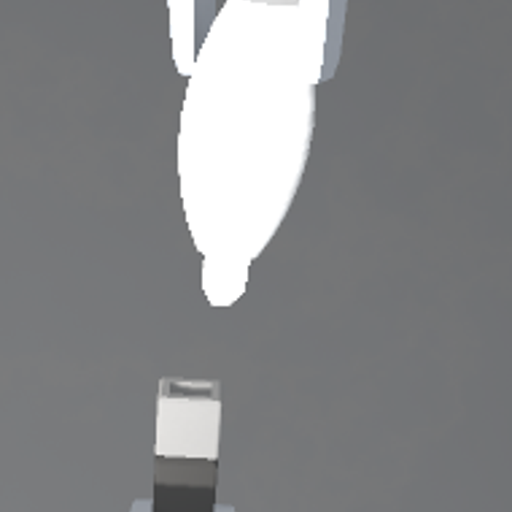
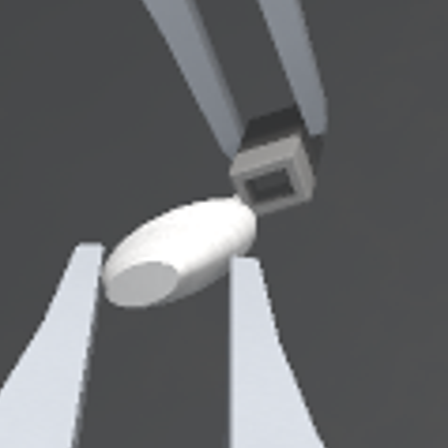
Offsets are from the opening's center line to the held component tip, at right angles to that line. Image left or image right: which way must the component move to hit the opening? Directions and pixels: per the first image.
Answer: Image left

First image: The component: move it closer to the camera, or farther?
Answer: Farther

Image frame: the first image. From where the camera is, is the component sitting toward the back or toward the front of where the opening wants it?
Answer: front

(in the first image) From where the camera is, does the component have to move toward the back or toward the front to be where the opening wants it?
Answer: back

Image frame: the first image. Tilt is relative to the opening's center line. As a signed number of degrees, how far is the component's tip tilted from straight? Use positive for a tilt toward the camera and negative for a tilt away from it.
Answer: -8°

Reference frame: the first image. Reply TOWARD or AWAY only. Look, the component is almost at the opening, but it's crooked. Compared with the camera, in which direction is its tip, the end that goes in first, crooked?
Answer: AWAY

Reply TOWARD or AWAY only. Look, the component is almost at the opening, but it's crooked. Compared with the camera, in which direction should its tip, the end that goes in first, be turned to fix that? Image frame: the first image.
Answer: TOWARD

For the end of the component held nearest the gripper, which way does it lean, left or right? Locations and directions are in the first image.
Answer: right

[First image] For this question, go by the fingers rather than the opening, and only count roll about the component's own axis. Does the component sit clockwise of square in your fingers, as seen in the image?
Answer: No

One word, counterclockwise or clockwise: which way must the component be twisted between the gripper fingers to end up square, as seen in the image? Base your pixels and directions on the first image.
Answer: clockwise

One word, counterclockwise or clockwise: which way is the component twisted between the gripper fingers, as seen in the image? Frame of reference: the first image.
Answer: counterclockwise
